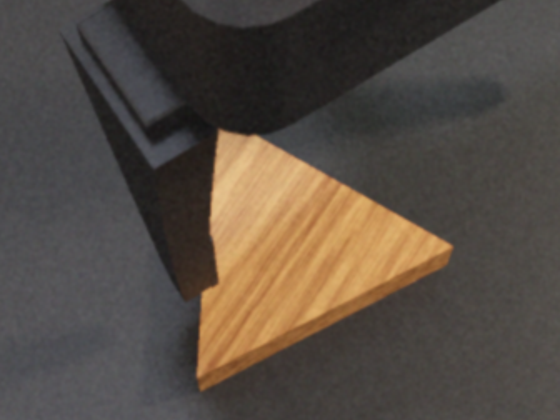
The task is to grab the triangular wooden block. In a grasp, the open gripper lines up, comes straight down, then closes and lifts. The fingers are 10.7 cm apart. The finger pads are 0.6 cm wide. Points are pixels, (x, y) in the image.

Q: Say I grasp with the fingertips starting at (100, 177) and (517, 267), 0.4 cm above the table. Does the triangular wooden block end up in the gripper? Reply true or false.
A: true
